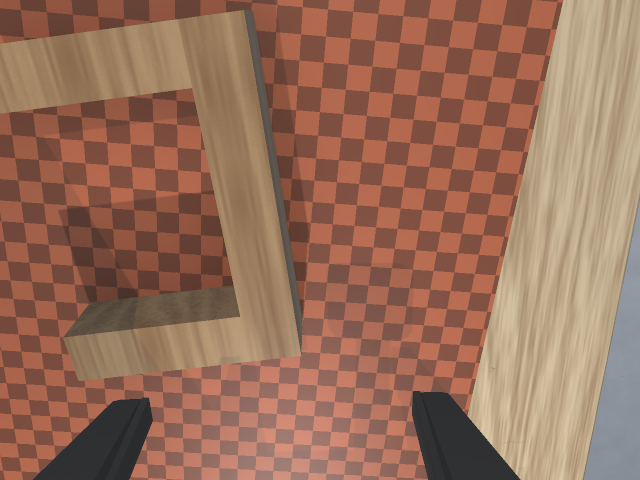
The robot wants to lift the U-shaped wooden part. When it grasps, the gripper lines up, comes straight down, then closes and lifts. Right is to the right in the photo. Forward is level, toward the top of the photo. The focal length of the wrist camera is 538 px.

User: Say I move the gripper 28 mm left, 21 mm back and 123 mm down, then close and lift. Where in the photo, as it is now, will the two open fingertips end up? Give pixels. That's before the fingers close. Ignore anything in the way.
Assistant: (168, 272) and (306, 269)

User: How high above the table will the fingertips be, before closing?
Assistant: 18 mm

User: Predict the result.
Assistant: It's held firmly, and lifts cleanly.

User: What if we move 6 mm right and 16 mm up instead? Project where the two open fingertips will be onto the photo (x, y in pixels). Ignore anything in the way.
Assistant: (157, 456) and (450, 449)

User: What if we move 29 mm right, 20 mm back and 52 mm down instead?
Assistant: (280, 354) and (465, 350)

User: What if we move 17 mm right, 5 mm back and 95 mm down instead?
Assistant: (255, 265) and (412, 262)

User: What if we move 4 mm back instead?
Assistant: (153, 421) and (411, 414)

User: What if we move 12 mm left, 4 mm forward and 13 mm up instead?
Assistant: (81, 432) and (371, 425)
